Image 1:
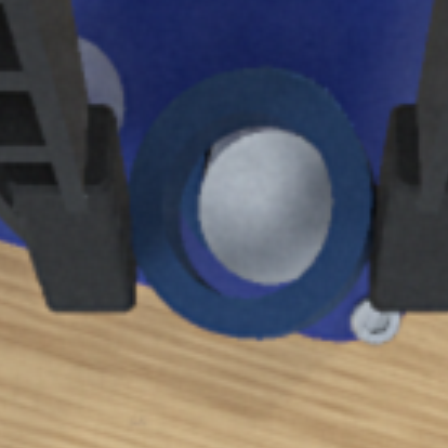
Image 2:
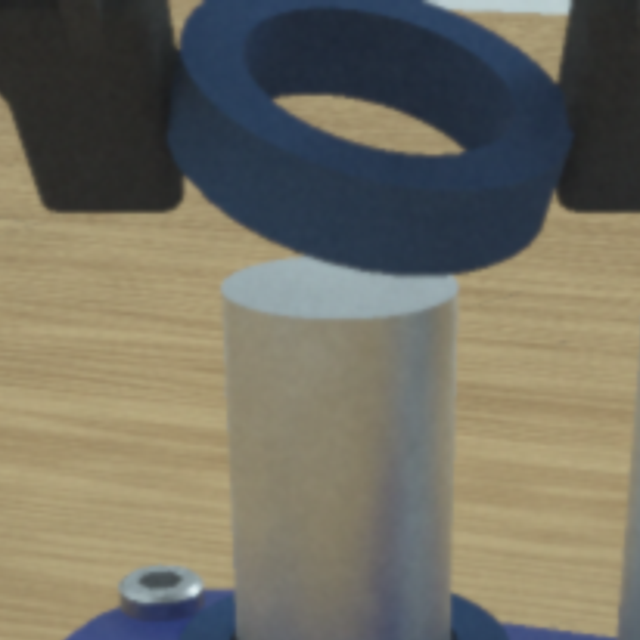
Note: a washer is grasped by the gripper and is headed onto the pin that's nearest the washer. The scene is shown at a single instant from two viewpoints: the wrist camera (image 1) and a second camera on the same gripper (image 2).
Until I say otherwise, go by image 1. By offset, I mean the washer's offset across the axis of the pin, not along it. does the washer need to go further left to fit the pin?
no
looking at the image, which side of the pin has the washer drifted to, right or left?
left
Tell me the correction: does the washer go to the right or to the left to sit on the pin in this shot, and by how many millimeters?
To the right, 1 millimeter
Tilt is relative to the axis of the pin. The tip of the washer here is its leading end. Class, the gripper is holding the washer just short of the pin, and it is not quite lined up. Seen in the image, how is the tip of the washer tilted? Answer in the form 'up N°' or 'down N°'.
down 17°
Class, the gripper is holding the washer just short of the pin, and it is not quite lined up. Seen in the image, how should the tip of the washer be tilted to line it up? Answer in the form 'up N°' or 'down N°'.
up 17°
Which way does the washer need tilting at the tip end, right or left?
Left
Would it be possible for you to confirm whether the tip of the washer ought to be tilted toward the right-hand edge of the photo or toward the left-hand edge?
It ought to be tilted toward the left-hand edge.
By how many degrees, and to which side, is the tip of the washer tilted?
13° to the right
